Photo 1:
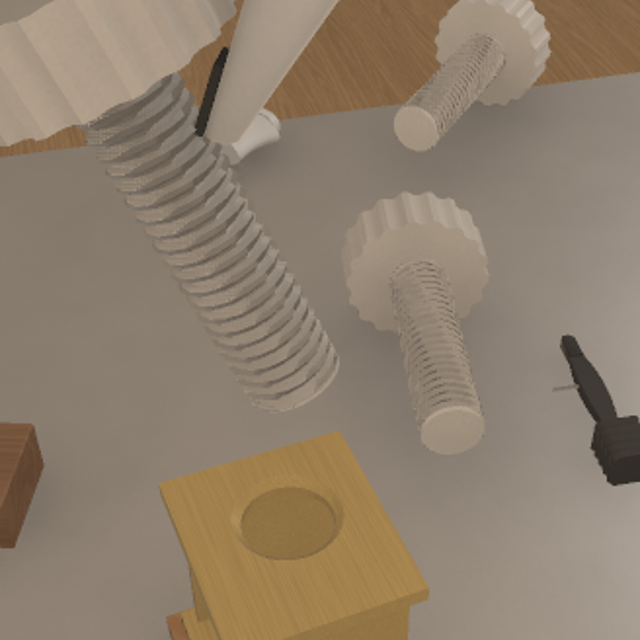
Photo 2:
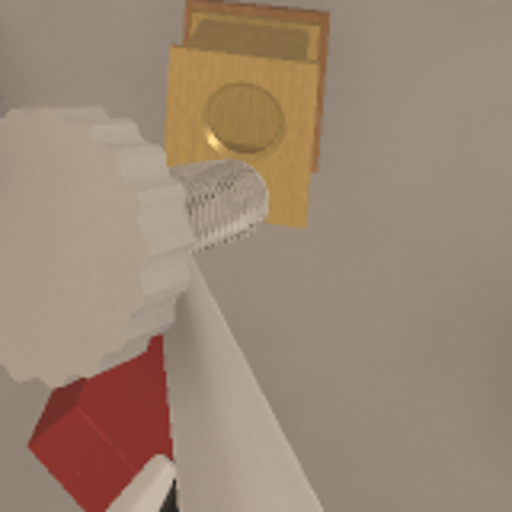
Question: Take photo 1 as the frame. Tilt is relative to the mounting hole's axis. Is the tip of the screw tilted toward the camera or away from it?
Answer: toward
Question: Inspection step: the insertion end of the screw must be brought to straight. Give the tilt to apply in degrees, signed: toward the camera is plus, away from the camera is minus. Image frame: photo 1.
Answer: -8°
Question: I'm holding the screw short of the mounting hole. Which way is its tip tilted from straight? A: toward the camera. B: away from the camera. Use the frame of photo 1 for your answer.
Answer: A
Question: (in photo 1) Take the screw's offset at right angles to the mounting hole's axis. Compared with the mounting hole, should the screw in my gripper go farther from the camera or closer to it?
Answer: It should go farther from the camera.
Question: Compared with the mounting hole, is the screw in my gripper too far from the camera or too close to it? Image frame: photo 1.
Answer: It's too close to the camera.
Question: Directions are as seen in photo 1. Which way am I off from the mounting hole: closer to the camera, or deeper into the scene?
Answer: Closer to the camera.
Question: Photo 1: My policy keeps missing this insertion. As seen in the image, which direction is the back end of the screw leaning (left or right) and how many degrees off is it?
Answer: Left, 24 degrees
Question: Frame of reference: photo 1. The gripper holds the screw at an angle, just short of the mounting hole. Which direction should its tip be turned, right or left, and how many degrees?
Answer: Left, 24 degrees
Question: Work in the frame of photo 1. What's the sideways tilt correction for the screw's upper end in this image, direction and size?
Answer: Right, 24°
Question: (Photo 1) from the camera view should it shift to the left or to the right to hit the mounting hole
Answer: to the left
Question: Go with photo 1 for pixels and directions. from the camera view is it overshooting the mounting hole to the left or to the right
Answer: to the right
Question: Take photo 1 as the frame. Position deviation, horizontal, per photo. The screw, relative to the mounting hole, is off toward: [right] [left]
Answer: Right
